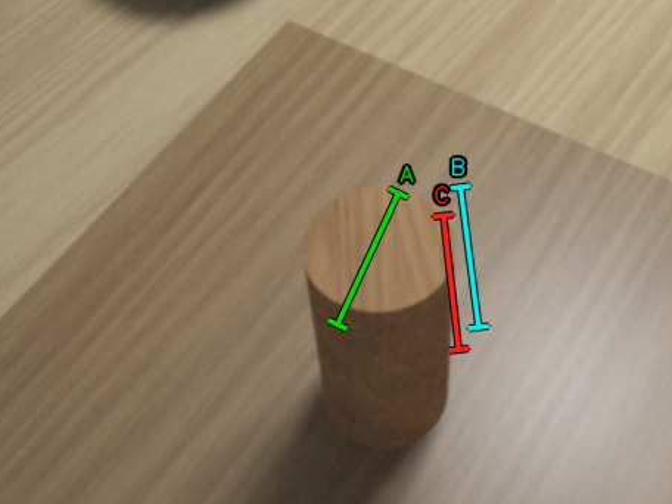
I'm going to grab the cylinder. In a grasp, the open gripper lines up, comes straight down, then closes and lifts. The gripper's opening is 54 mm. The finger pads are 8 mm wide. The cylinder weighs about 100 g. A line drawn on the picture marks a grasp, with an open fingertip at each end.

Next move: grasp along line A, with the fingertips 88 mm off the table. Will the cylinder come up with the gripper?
Yes.
